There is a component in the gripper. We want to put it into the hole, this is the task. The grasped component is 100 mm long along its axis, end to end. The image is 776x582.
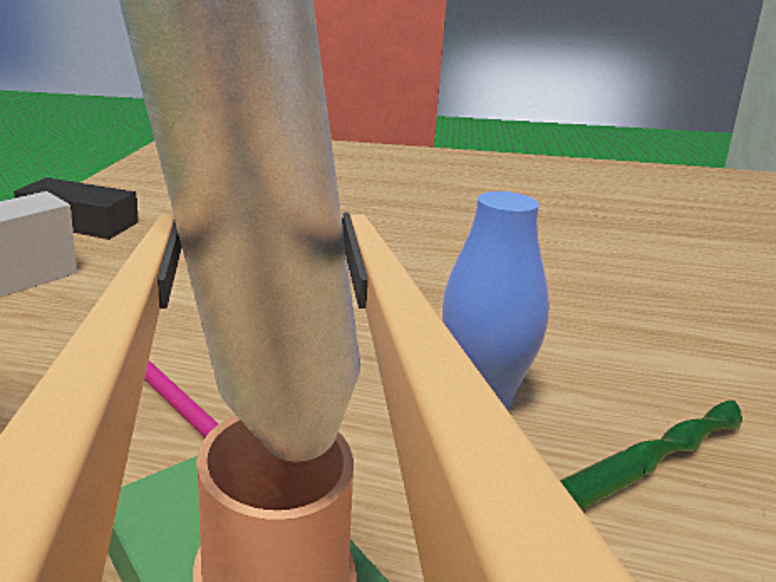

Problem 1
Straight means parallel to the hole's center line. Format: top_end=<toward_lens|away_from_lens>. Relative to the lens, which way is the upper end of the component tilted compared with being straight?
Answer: top_end=toward_lens

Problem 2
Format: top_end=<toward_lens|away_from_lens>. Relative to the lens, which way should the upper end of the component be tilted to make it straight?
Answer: top_end=away_from_lens

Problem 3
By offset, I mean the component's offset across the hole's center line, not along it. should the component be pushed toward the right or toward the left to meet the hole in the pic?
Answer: toward the left

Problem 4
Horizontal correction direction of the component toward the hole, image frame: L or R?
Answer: L

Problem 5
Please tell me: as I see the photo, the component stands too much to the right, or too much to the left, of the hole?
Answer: Too much to the right

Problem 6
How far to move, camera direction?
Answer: 4.4 mm away from the camera.

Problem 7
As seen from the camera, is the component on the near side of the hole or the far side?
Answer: near

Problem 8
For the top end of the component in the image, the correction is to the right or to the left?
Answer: right

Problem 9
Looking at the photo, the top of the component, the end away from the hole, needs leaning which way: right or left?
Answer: right
